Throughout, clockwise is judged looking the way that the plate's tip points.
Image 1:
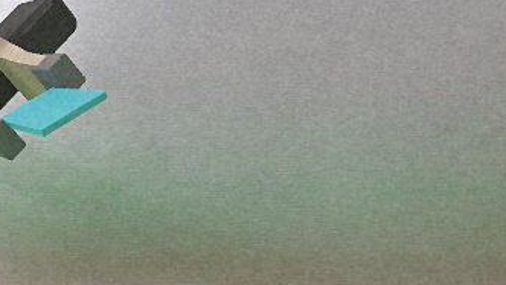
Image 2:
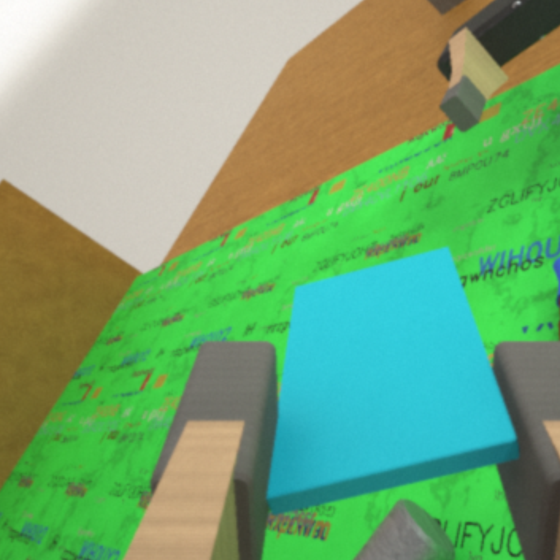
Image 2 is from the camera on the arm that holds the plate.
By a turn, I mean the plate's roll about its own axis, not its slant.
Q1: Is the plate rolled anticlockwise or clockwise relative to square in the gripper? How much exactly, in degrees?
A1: Anticlockwise, 16 degrees

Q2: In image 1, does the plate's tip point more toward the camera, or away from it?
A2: Toward
